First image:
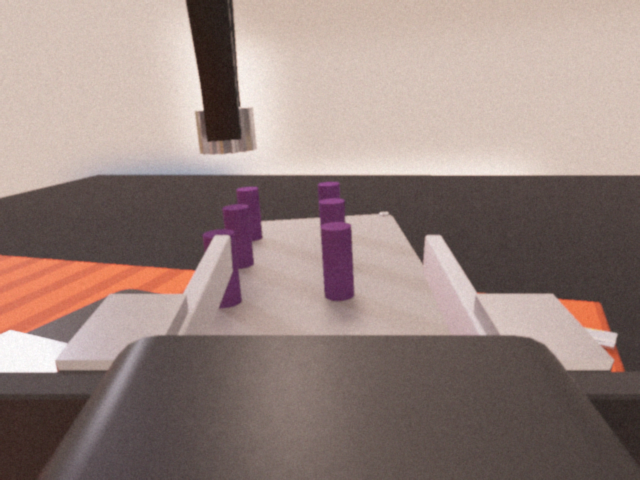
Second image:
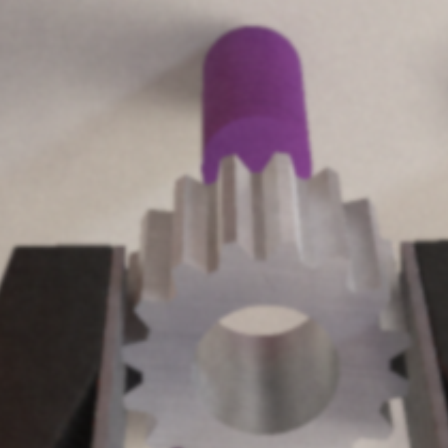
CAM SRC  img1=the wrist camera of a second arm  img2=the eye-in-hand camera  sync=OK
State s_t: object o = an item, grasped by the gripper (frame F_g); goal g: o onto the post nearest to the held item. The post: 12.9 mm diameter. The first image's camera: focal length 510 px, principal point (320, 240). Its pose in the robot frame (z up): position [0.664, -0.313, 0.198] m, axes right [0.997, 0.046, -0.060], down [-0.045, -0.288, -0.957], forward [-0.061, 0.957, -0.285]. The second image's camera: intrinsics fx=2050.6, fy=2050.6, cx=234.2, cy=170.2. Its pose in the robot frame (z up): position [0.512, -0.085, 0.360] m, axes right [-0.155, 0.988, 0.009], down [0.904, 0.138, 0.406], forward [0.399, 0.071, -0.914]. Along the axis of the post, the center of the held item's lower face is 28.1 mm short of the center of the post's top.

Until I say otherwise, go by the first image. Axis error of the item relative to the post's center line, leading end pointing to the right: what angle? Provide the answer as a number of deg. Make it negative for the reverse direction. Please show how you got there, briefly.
Leading end at (228, 151)
10 mm back along its center line: (226, 130)
If it were straight, that would be at (226, 130)
The difference has a component of 0.0 px to the left
At about 2.11 px/mm, that's 0.0 / 2.11 = 0.0 mm
Its back end leans asin(0.0 / 10) = 0° that way
So: 0
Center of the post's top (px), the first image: (235, 207)
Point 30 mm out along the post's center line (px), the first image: (228, 147)
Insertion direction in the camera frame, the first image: [0.06, 0.96, 0.28]
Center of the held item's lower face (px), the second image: (261, 275)
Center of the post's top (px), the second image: (256, 168)
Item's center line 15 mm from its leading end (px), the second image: (264, 346)
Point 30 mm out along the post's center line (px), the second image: (262, 286)
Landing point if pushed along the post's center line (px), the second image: (256, 166)
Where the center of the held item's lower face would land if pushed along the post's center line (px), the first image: (234, 207)
